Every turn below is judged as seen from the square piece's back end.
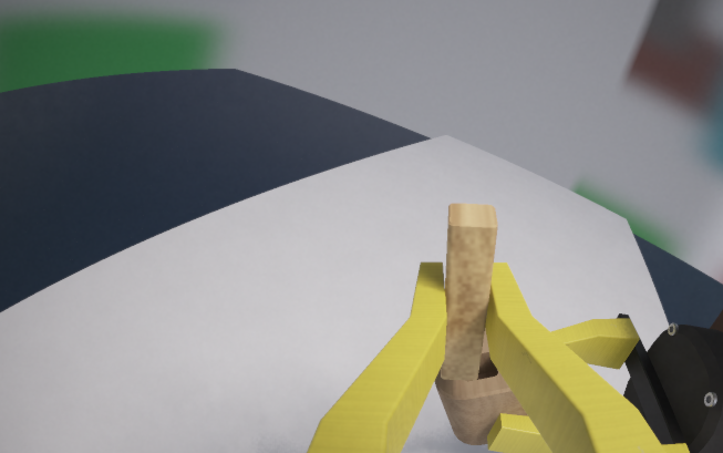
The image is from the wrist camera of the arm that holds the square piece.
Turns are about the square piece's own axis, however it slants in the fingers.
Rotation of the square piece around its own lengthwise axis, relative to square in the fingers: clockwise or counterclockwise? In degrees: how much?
4 degrees clockwise
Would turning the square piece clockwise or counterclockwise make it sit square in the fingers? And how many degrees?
4 degrees counterclockwise
